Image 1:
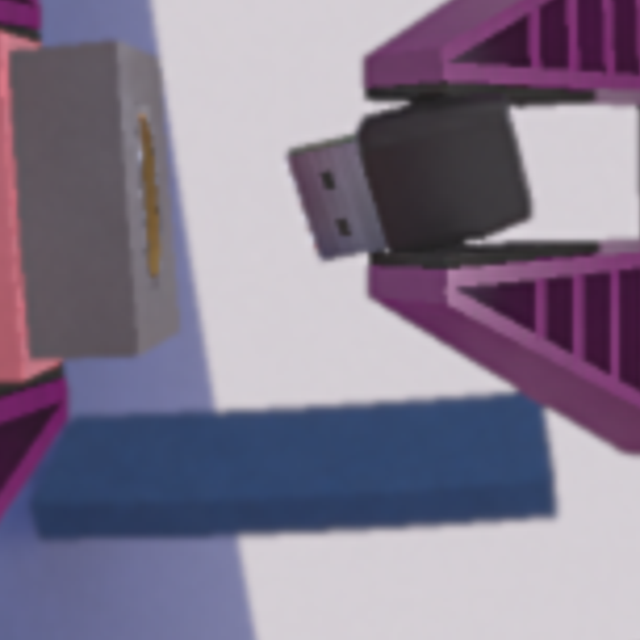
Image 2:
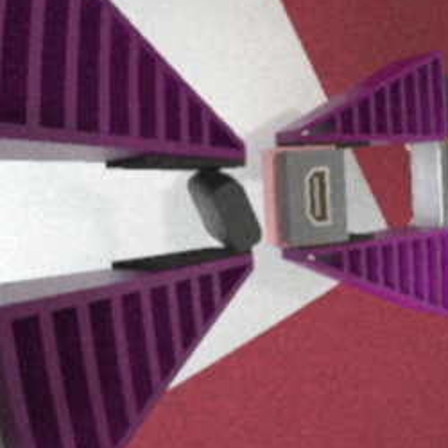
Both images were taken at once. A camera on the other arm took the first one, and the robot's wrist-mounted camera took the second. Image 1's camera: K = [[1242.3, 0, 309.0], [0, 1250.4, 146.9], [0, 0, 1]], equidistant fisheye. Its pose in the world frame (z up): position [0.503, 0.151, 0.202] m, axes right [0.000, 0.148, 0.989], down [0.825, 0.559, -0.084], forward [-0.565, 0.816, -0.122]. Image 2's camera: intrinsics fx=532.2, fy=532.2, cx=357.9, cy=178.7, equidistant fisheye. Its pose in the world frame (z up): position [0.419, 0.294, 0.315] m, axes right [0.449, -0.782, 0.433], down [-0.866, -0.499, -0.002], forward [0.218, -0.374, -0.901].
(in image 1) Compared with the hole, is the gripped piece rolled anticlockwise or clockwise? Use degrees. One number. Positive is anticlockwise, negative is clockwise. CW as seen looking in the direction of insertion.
23.3
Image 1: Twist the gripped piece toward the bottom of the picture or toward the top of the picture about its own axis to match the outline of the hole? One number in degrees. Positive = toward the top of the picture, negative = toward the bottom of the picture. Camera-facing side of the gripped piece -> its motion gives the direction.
23.3
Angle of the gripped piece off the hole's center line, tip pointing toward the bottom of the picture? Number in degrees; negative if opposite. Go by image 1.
7.9
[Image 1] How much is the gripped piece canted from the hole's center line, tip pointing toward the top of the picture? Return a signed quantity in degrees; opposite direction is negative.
-7.9
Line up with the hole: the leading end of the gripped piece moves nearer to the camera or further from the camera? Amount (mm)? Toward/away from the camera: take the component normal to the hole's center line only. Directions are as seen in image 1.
Nearer, 34.9 mm
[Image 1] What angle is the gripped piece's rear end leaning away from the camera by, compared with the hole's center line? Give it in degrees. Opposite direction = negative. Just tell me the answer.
-9.8
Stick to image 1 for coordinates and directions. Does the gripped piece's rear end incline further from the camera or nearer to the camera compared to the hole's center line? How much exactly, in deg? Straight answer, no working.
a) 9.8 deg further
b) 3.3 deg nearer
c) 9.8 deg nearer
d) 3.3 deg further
c
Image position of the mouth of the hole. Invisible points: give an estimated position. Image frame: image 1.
[150, 196]
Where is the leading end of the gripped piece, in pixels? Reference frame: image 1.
[304, 203]
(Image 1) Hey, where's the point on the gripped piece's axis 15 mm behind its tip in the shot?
[426, 176]
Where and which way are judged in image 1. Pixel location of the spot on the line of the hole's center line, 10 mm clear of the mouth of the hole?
[257, 188]
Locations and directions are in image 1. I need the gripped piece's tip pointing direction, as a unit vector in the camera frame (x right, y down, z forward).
[-0.94, 0.22, 0.26]
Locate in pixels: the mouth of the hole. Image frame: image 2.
[317, 196]
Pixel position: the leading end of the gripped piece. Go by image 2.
[200, 197]
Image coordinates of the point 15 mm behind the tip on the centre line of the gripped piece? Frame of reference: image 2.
[220, 207]
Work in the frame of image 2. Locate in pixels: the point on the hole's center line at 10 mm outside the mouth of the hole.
[330, 197]
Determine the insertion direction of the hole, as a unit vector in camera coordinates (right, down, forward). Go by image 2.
[-0.41, 0.01, 0.91]
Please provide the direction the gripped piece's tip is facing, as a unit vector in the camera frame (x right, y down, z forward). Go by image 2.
[-0.56, -0.12, 0.82]
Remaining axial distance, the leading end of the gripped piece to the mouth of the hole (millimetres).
10.5 mm
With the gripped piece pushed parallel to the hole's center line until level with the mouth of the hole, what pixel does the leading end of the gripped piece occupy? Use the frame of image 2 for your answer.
[195, 196]
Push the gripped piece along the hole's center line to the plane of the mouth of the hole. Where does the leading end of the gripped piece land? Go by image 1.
[217, 209]
